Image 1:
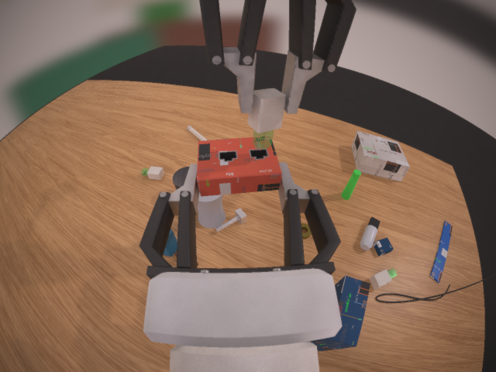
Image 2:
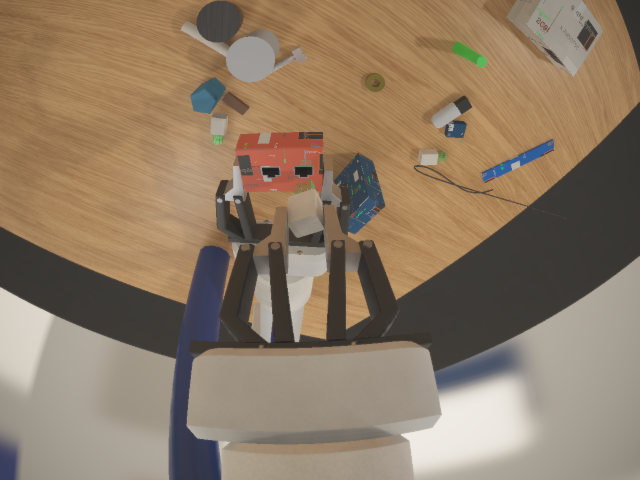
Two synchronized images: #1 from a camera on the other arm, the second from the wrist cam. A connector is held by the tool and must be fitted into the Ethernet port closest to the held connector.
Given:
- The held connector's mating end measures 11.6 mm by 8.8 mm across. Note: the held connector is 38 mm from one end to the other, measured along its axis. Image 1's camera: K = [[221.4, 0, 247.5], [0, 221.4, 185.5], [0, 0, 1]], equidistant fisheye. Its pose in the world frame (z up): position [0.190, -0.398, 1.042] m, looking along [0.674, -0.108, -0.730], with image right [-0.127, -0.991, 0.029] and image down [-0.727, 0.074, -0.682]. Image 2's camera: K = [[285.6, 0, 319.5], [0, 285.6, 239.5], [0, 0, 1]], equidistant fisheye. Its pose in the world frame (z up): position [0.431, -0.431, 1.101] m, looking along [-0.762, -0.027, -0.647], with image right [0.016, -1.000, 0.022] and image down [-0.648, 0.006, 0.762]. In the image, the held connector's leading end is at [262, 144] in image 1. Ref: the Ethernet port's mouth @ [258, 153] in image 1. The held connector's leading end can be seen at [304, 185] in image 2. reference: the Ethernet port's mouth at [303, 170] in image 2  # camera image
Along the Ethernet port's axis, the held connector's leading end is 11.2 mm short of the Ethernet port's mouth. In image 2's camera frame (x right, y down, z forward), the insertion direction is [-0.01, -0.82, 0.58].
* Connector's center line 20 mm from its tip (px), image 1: [265, 119]
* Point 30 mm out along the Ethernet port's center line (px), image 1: [261, 119]
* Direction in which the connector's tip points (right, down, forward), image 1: [-0.06, 0.69, 0.72]
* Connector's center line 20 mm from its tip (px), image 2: [305, 205]
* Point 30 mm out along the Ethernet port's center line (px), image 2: [302, 202]
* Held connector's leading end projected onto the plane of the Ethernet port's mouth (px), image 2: [305, 174]
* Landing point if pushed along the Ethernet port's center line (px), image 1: [260, 156]
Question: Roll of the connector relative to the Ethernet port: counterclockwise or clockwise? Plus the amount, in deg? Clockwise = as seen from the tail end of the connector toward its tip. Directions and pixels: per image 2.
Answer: 22° counterclockwise
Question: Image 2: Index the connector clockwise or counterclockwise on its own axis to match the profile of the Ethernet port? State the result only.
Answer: Clockwise
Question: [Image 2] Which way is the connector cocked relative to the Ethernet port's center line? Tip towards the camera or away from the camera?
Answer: Away
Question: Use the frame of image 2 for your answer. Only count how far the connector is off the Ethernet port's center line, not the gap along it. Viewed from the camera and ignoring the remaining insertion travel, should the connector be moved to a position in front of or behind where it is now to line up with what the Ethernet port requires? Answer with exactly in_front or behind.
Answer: in_front
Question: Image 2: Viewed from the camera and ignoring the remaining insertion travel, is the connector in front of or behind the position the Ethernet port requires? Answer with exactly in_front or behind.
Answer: behind
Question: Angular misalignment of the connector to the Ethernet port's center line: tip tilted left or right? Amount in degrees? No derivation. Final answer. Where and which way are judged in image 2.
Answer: 2° left
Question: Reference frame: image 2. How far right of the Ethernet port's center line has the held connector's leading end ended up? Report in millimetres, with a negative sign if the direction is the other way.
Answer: 1.2
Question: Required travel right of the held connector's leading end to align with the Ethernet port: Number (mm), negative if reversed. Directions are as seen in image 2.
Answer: -1.2
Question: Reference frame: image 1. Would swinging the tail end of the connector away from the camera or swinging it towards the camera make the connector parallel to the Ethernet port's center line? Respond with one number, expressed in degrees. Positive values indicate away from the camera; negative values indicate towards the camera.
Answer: -6
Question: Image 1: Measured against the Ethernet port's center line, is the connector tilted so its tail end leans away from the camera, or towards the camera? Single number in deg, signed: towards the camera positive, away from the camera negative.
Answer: -6
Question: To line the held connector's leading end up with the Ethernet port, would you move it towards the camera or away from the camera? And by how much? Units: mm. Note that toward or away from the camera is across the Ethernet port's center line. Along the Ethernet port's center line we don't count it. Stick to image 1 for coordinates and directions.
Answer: 2.8 mm away
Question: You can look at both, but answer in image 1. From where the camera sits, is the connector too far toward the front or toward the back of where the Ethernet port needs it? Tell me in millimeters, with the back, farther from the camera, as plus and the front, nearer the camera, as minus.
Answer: -2.8 mm
